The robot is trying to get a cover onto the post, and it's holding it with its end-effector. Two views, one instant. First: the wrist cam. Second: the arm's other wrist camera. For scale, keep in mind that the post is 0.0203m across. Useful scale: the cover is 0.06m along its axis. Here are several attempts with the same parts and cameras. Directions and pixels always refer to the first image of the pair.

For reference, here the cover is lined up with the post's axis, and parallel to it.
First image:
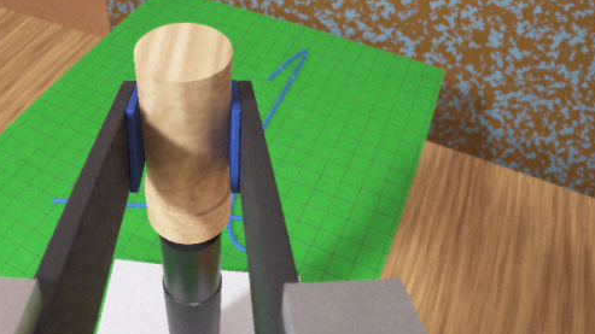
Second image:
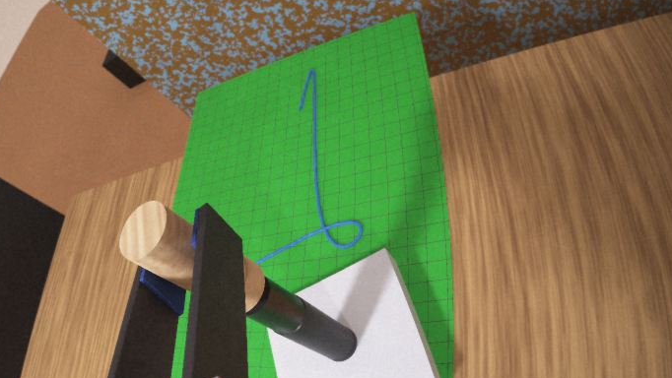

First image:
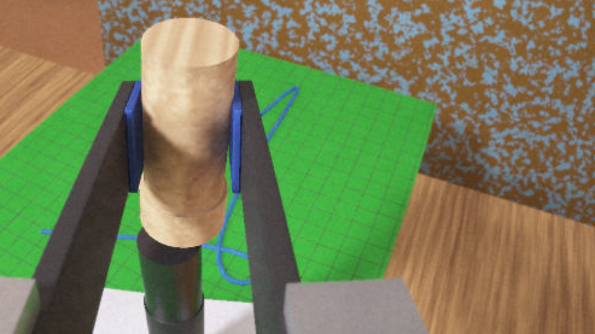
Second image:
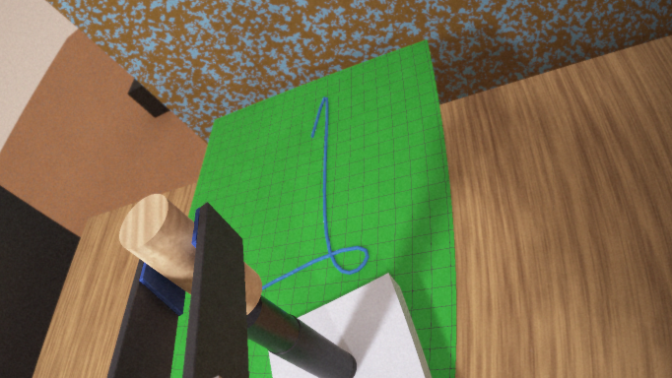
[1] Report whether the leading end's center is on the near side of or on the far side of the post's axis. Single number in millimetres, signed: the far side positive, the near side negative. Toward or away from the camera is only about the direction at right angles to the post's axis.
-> 0.7
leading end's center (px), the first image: (182, 215)
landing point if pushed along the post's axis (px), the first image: (183, 236)
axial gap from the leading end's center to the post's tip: 9.9 mm
